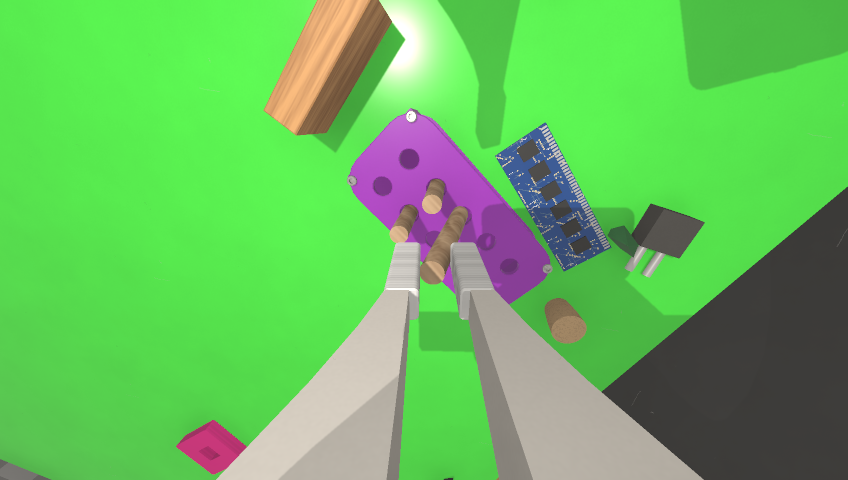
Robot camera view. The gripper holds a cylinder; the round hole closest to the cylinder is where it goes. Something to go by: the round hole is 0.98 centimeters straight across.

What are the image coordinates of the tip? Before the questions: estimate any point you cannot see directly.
(460, 214)
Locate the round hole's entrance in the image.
(462, 216)
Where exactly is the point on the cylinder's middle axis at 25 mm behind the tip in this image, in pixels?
(452, 230)
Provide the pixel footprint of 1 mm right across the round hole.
1.9
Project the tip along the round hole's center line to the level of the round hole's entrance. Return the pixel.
(459, 210)
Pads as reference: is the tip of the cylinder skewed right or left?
Right
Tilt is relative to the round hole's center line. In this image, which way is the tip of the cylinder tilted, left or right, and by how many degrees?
Right, 9 degrees
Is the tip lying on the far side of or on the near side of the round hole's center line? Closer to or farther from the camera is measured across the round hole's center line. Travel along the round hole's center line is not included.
Near side
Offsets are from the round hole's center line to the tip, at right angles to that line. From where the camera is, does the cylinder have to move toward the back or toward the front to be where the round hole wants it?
back
